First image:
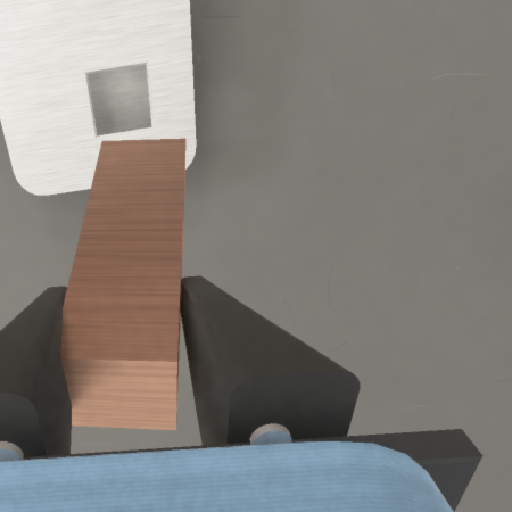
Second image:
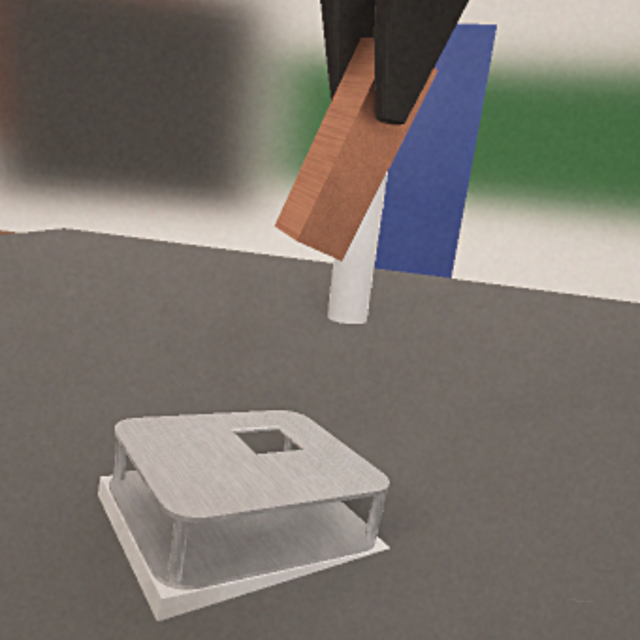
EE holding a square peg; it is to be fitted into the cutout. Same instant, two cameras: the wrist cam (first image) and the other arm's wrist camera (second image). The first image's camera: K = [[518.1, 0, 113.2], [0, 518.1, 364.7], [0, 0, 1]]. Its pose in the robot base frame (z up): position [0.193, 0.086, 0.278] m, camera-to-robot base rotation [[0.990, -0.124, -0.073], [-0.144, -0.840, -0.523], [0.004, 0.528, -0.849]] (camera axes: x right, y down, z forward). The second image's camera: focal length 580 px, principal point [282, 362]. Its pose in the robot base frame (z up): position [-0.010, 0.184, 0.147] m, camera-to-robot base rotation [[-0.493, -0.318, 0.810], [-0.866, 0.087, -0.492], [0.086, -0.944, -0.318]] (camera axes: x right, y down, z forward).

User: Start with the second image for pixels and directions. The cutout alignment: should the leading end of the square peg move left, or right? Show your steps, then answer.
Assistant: Tip at [307, 243], cutout at [268, 438]
Gap along the axis ≈ 87.6 mm
Pushed straight in, it lands at [274, 434]
Its miss has a component of 5.4 px right
Scale that way ≈ 2.19 px/mm
Offset = 5.4 / 2.19 = 2.5 mm
Answer: left
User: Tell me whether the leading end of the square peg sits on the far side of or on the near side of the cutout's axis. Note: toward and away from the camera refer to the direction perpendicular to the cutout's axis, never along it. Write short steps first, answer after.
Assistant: Tip at [307, 243], cutout at [268, 438]
Gap along the axis ≈ 87.6 mm
Pushed straight in, it lands at [274, 434]
Its miss has a component of 5.6 px to the far side
Scale that way ≈ 0.87 px/mm
Offset = 5.6 / 0.87 = 6.4 mm
Answer: far side
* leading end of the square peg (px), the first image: [145, 177]
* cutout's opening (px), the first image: [120, 102]
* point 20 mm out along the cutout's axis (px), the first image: [122, 111]
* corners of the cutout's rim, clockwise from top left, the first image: [87, 74], [146, 64], [152, 127], [97, 136]
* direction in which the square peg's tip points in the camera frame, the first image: [0.11, -0.78, 0.62]
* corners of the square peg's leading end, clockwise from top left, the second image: [274, 226], [317, 245], [342, 261], [296, 241]
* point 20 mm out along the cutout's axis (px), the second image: [275, 397]
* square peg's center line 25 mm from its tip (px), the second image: [334, 187]
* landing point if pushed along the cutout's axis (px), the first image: [131, 114]
